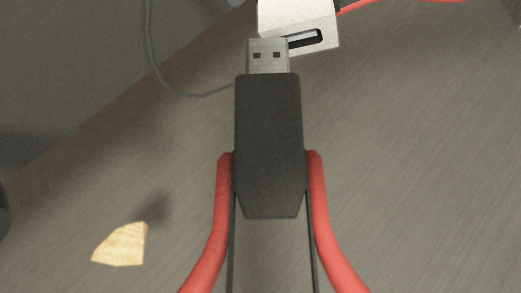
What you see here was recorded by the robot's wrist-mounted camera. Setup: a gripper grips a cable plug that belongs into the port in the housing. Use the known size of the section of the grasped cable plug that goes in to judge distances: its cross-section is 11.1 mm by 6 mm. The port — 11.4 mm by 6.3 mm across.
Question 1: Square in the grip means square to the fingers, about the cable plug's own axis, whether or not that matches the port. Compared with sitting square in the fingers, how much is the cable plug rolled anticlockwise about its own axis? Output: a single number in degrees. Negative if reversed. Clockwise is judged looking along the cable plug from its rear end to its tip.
0

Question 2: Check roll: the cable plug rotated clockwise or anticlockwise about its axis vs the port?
Clockwise

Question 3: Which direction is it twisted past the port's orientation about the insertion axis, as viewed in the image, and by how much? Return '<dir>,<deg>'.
clockwise,17
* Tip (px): [266, 44]
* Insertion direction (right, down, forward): [-0.01, -0.95, 0.32]
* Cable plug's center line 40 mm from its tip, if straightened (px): [270, 197]
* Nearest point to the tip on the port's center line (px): [300, 43]
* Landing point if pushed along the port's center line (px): [266, 40]
